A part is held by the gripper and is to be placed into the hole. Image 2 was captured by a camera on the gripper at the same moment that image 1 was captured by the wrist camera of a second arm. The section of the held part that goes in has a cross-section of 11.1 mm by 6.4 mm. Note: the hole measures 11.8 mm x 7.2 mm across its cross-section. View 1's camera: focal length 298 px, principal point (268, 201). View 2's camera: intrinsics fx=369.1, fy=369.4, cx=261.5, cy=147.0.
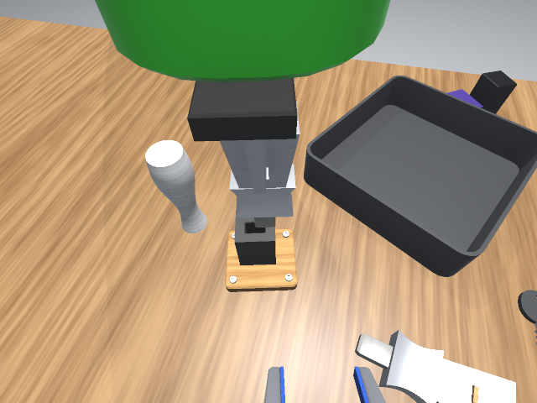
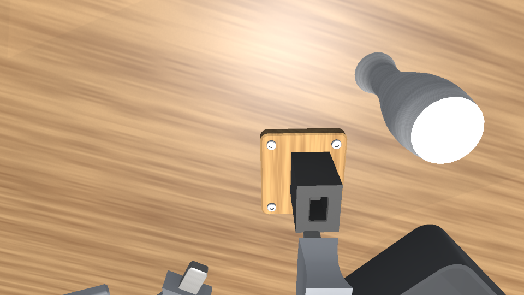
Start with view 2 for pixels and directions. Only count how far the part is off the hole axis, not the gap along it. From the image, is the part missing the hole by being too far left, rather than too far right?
Yes
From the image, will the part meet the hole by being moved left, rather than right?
No
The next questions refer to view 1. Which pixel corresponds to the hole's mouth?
(255, 227)
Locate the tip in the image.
(265, 223)
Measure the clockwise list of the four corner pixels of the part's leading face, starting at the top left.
(257, 219), (273, 218), (273, 227), (257, 227)
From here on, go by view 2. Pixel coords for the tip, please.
(310, 239)
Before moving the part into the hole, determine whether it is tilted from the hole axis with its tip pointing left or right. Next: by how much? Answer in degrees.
0.0°
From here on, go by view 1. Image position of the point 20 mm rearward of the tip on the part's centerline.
(264, 202)
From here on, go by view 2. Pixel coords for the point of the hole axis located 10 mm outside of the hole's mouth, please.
(321, 223)
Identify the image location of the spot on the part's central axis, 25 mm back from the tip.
(319, 286)
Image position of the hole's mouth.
(318, 209)
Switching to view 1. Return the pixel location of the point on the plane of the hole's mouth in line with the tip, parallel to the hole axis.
(266, 233)
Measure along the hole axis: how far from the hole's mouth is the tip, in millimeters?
11.9 mm
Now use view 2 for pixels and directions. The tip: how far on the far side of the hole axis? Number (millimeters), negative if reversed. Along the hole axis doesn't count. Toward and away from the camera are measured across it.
5.3
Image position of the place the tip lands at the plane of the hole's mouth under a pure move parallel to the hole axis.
(307, 222)
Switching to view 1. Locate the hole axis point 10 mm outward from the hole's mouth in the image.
(253, 218)
